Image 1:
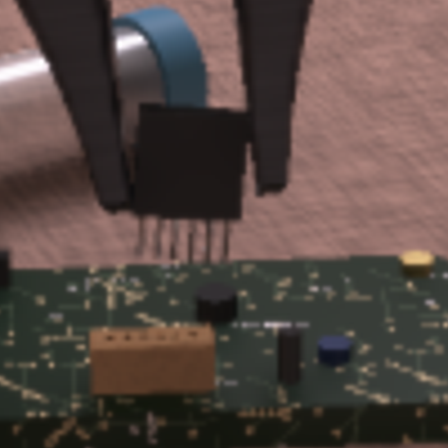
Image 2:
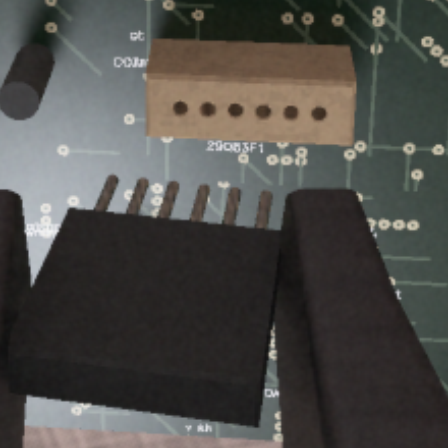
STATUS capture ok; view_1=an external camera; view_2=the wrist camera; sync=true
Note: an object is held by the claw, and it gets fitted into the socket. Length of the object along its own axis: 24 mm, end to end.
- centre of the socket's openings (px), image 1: (152, 336)
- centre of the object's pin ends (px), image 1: (181, 259)
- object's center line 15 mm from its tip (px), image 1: (190, 166)
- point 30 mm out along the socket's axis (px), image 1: (145, 153)
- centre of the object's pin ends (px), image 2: (188, 187)
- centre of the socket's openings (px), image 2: (249, 111)
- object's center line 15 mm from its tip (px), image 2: (155, 301)
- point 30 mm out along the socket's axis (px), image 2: (249, 323)
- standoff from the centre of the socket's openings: 12.5 mm
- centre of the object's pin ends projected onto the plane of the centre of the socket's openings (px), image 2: (195, 115)
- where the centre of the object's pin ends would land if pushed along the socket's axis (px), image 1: (183, 333)
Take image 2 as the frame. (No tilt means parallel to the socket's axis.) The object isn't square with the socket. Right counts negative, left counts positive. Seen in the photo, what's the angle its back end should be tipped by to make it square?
-6.1°
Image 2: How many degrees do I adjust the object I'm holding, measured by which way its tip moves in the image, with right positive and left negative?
-6.1°
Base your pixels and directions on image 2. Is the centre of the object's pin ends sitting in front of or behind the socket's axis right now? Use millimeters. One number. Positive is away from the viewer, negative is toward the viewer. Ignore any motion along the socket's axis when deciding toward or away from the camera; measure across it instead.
+0.7
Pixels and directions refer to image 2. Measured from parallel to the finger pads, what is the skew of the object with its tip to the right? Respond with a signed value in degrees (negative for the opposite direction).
+11.2
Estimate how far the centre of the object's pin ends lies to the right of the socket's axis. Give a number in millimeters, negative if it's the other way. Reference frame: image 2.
-4.9
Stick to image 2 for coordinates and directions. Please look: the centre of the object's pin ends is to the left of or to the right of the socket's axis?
left
